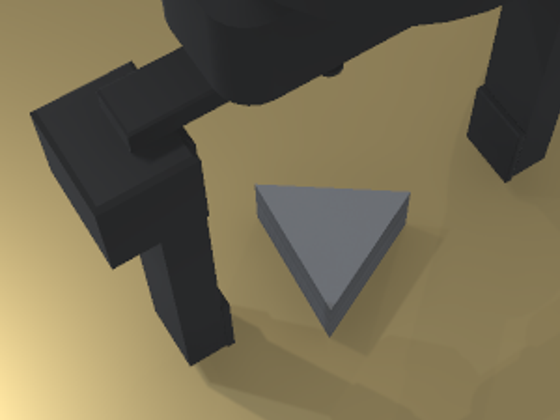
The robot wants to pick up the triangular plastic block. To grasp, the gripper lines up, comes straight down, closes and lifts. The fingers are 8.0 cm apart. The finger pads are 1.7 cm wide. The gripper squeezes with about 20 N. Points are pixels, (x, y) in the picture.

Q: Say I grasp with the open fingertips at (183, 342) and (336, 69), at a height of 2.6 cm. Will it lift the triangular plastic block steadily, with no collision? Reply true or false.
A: false
